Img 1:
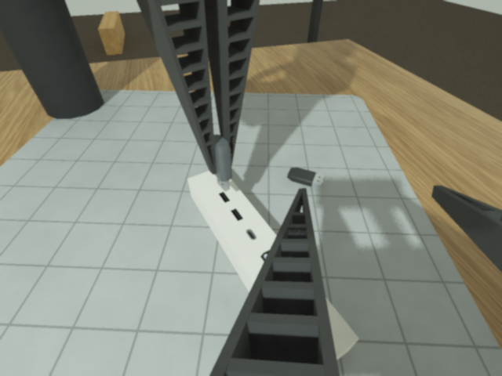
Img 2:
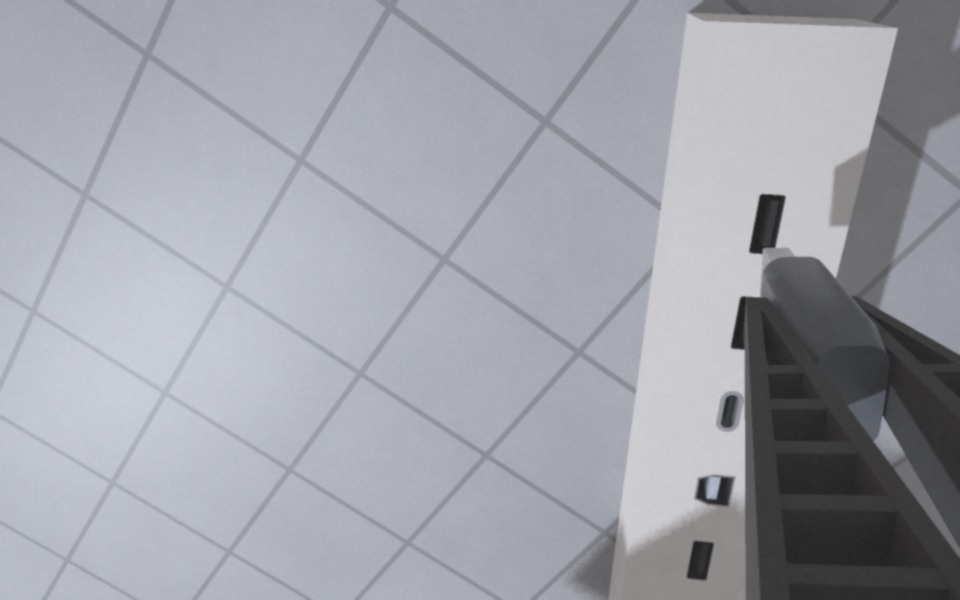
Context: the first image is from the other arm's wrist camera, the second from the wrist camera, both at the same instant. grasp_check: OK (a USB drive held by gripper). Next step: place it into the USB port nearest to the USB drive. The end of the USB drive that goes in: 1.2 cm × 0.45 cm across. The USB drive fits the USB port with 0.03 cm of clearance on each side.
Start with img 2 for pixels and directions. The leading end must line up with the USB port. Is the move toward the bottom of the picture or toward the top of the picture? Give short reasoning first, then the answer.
Leading end at (773, 278), USB port at (767, 224)
Gap along the axis ≈ 17.0 mm
Pushed straight in, it lands at (754, 246)
Its miss has a component of 21.9 px toward the bottom of the picture
Scale that way ≈ 4.78 px/mm
Offset = 21.9 / 4.78 = 4.6 mm
So: Up
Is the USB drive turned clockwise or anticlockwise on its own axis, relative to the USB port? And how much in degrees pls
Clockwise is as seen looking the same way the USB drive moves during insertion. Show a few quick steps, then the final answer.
Across its leading end, its midline runs from (760, 279) to (786, 278)
Matched to the USB port, that would run from (760, 277) to (786, 279)
So it's rolled about 6° anticlockwise
So: 6 deg anticlockwise
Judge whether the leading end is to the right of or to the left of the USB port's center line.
Left
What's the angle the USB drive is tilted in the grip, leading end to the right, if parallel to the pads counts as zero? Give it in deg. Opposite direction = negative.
0
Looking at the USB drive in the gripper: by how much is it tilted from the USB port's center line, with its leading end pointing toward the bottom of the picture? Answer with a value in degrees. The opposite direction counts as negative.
1
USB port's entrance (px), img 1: (224, 197)
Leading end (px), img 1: (223, 186)
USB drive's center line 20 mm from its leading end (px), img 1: (221, 166)
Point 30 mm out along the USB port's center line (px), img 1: (221, 169)
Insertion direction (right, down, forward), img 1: [0.00, 0.72, 0.70]
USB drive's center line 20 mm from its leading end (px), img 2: (803, 325)
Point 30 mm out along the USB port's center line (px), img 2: (808, 284)
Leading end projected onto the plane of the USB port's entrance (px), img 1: (224, 201)
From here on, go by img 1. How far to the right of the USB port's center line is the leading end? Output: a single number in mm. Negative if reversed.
0.3
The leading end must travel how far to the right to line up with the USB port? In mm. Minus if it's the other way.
-0.3
